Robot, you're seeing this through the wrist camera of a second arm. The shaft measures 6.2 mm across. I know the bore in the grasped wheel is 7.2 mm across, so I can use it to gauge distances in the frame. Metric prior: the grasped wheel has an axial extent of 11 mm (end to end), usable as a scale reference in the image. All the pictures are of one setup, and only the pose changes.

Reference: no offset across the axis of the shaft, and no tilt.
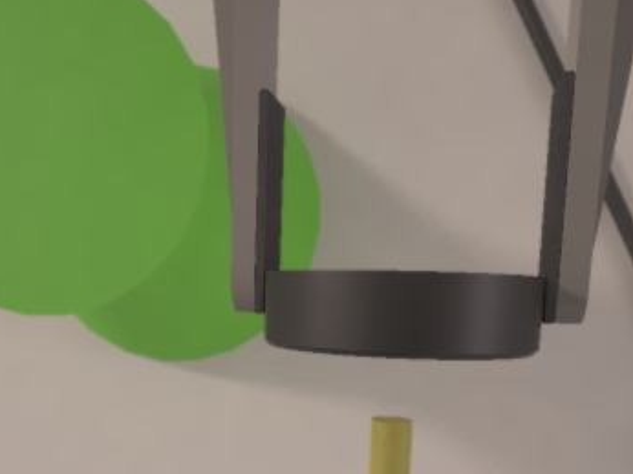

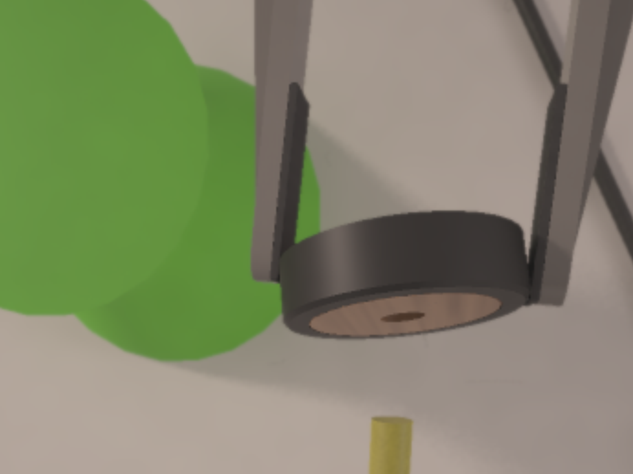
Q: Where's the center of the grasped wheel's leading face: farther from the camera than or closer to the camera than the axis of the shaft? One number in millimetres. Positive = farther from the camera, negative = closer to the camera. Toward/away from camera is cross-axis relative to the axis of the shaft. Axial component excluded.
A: +11.1
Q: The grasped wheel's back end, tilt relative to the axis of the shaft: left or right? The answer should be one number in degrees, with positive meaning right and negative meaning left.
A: -8

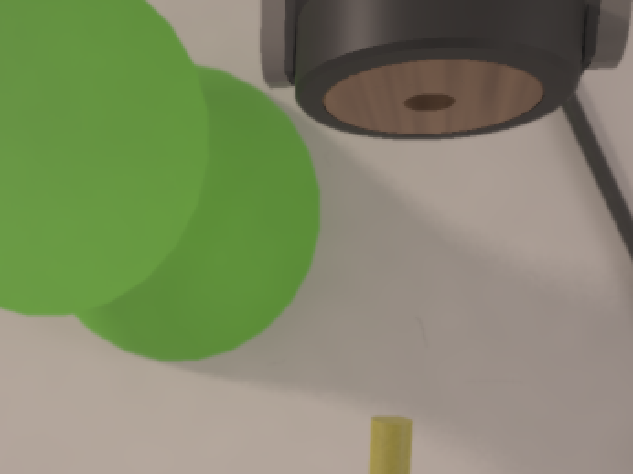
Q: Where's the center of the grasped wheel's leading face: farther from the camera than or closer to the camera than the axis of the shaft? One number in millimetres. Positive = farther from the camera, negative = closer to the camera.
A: +2.6
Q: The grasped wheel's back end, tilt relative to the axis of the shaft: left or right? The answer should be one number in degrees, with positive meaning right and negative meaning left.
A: 0

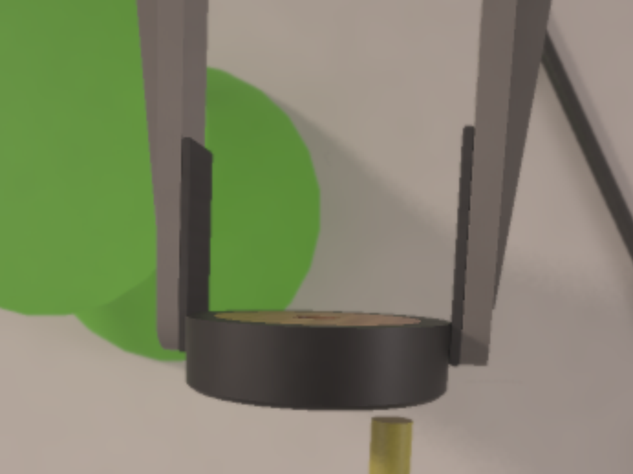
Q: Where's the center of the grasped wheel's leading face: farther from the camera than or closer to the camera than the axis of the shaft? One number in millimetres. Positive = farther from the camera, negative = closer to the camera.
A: +0.8
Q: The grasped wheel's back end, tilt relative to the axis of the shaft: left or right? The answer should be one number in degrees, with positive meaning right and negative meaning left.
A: 0

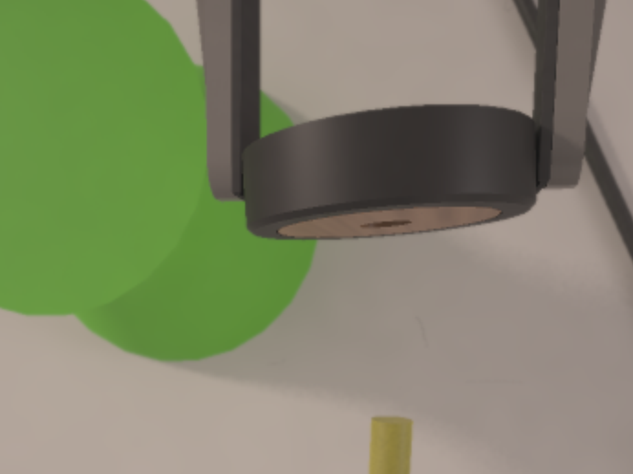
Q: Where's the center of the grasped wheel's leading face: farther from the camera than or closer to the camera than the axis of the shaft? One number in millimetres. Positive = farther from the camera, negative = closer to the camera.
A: -3.6
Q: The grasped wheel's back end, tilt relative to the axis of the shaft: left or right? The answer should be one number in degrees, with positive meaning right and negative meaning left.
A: -5

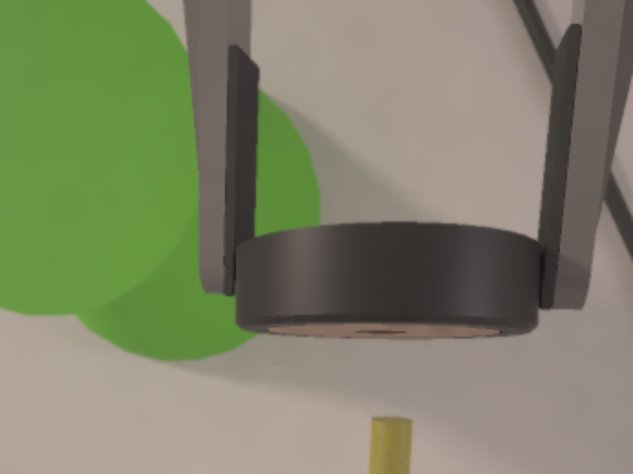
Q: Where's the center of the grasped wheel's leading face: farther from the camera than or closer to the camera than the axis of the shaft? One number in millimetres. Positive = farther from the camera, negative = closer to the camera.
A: -9.5
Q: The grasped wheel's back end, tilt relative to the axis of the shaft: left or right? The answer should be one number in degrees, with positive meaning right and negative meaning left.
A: -2

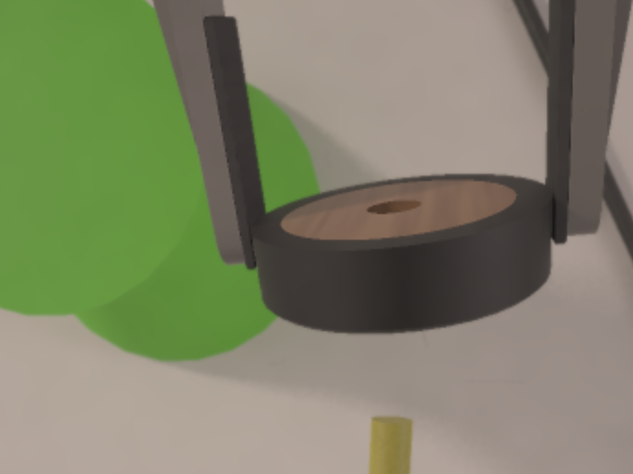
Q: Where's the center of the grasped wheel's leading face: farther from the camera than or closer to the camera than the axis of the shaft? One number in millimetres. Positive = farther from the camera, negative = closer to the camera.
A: -3.5
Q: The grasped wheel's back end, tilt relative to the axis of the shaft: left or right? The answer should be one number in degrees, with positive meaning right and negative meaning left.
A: -7
